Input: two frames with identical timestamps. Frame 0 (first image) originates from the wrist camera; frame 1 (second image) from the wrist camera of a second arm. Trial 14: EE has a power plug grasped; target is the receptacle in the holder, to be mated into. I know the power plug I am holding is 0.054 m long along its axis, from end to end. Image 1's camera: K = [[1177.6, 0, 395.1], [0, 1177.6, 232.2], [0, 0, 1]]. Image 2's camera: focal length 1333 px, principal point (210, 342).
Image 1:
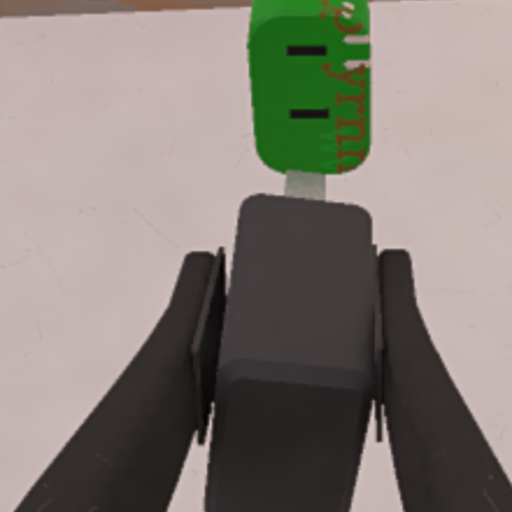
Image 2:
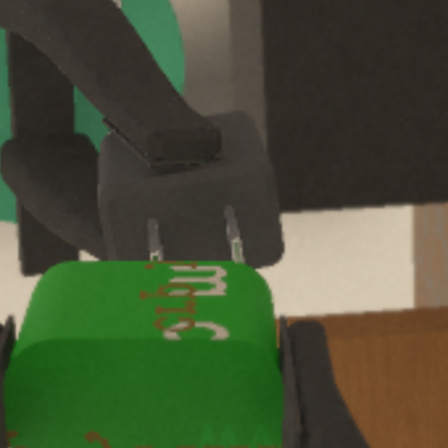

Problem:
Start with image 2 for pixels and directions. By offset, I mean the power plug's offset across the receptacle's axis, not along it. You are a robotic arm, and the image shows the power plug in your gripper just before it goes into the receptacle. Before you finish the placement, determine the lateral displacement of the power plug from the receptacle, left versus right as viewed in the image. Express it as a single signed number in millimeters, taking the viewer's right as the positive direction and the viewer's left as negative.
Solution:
+9 mm
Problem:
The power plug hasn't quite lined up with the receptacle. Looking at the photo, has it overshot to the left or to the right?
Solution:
It has overshot to the right.
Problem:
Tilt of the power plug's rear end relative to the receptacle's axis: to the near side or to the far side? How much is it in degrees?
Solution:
0°
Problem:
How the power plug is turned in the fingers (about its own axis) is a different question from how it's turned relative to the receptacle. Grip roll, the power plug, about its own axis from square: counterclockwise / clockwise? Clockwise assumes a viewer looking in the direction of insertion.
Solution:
Clockwise
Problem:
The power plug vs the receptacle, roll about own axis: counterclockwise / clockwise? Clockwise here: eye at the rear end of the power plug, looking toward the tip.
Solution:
Clockwise
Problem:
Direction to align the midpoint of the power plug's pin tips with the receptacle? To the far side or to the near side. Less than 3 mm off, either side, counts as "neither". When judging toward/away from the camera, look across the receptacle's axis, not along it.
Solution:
neither
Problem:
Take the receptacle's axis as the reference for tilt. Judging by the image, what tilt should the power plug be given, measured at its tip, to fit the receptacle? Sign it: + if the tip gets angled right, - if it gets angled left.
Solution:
-4°
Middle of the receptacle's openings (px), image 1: (308, 82)
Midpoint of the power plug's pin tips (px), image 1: (301, 207)
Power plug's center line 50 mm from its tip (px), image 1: (287, 436)
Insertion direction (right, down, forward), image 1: [-0.03, -0.65, 0.76]
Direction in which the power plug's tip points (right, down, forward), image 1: [-0.03, -0.60, 0.80]
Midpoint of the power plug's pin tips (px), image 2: (198, 265)
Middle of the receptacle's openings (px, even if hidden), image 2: (129, 325)
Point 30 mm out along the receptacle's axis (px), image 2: (139, 253)
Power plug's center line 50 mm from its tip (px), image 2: (183, 172)
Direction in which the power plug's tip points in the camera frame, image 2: [0.06, 0.40, -0.91]
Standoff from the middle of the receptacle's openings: 22 mm
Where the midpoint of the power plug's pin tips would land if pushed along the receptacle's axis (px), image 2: (196, 318)
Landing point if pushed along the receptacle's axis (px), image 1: (304, 128)
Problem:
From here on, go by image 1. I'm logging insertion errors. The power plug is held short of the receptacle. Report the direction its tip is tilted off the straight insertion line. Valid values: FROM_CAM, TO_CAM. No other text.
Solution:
FROM_CAM
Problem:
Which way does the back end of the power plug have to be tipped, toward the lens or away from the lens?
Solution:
Away from the lens
